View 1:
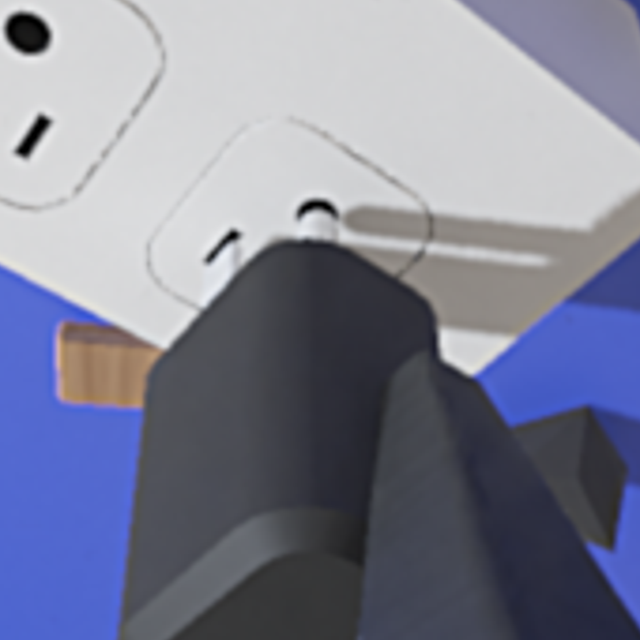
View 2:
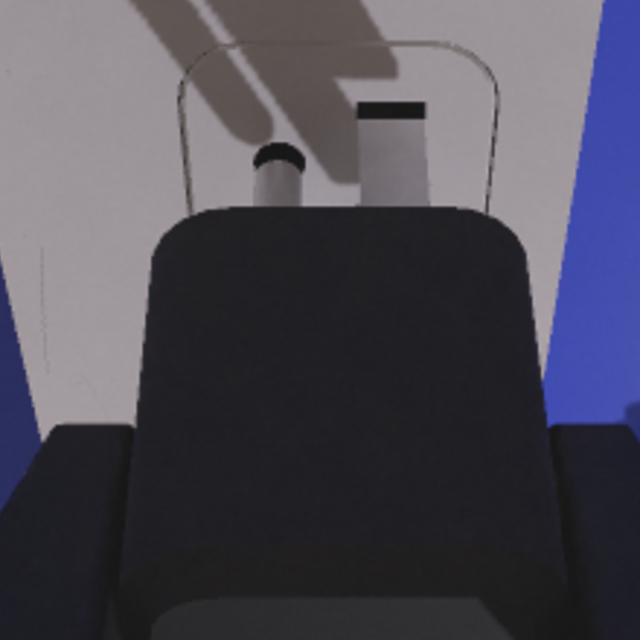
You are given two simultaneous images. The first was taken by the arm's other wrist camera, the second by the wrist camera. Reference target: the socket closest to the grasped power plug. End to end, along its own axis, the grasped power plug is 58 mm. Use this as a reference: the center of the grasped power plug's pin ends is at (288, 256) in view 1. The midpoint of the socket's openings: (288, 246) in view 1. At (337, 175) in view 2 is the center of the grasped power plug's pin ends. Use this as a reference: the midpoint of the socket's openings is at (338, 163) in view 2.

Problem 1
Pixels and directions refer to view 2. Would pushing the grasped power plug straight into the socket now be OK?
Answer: Yes. It's lined up and straight, so push it straight in.
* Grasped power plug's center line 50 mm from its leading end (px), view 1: (285, 582)
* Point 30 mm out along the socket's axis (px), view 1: (286, 419)
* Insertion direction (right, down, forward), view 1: [0.00, -0.78, 0.62]
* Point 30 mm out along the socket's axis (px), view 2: (339, 382)
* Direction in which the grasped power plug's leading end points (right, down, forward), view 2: [-0.01, -0.78, 0.63]
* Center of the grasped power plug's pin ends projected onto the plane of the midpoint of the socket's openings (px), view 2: (337, 162)
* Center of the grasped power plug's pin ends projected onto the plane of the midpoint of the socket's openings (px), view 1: (288, 246)
